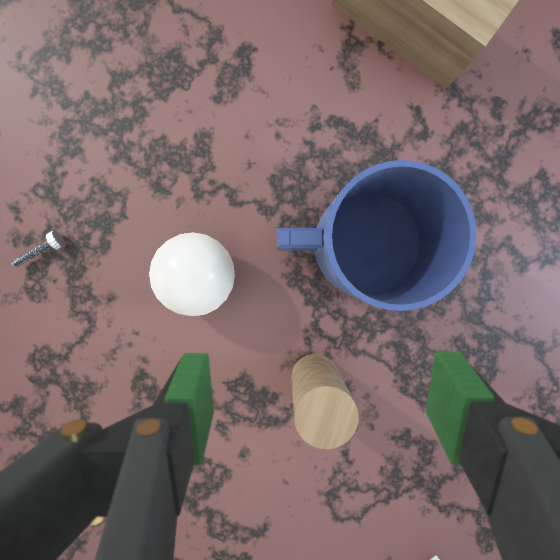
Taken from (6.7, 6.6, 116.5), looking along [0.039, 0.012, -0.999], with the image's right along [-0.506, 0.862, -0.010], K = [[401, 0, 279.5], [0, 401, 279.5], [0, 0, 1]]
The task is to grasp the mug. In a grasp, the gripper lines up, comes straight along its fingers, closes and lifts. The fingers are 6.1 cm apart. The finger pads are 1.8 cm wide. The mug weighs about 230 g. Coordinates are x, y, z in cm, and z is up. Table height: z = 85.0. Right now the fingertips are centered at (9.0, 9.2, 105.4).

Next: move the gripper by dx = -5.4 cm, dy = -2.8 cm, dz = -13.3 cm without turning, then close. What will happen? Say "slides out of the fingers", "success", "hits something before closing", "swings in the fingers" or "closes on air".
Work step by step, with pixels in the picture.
Open fingertips: (254, 219) and (355, 219)
Their height above the table: 7.1 cm
Way in: clear.
The fingers overlap it by 2.2 cm from their tips.
Width at the pads: 3.6 cm
Once gripped, the pads press on it about 10° from head-on.
Weight: about 230 g
Center of mass: (370, 241)
The pads can hold that.
Answer: success

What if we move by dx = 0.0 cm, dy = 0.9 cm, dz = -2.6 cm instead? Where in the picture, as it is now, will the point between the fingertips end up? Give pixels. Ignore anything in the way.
(336, 374)

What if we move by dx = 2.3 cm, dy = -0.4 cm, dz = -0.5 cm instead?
(267, 437)
